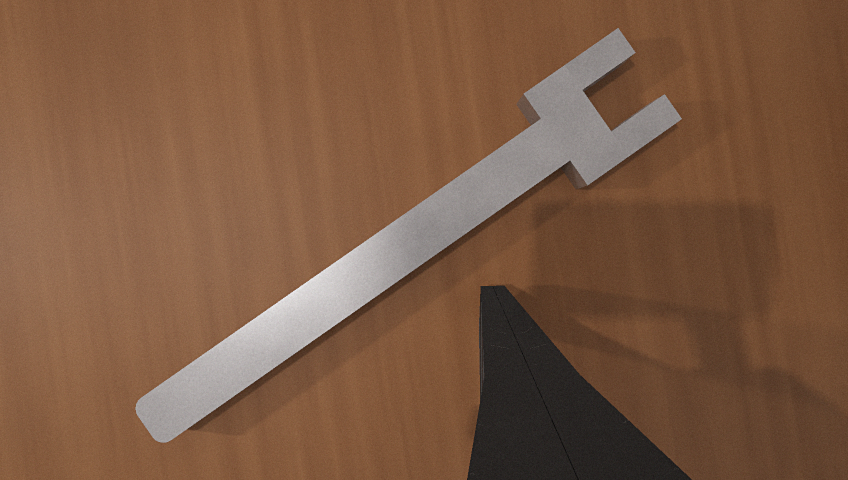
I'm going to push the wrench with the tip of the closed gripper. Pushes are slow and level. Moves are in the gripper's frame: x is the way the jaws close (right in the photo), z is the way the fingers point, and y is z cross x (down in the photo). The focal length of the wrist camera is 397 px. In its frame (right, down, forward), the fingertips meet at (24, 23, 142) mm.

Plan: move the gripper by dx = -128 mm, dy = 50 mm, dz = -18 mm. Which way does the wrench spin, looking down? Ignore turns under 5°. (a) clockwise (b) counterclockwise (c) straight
c
